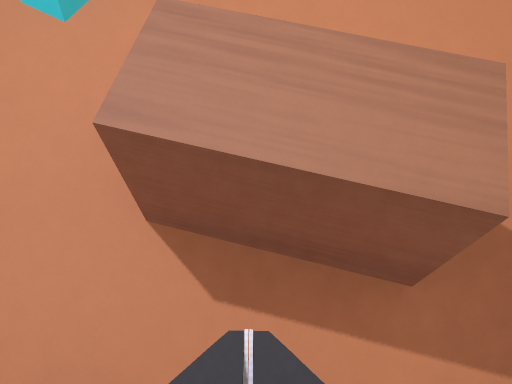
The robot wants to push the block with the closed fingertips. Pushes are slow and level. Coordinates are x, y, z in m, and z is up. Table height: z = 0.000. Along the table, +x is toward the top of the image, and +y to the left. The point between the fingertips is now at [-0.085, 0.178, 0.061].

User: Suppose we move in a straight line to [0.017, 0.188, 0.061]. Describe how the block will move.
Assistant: It slides, and turns clockwise by about 40° (seen from above).

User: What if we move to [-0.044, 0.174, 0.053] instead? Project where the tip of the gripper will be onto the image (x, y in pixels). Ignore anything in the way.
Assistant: [260, 223]

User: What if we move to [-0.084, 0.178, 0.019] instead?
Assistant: [248, 354]

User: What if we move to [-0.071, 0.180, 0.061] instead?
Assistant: [243, 294]

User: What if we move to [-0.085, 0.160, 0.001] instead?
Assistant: [292, 362]

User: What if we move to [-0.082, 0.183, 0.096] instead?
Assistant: [226, 307]

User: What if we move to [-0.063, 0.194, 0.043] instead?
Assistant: [204, 284]

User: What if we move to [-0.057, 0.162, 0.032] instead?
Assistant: [290, 276]

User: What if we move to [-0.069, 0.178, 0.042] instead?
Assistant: [248, 301]
